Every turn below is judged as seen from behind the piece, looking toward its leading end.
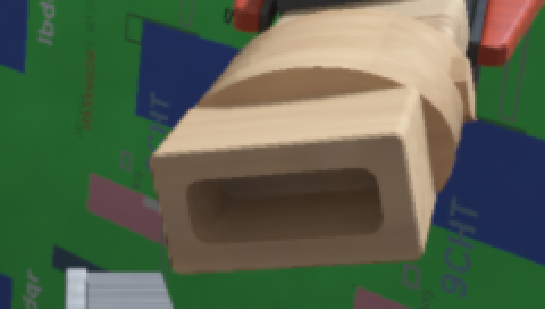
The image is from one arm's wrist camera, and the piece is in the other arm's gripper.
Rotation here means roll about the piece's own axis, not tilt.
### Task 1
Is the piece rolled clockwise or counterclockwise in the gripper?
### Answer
clockwise
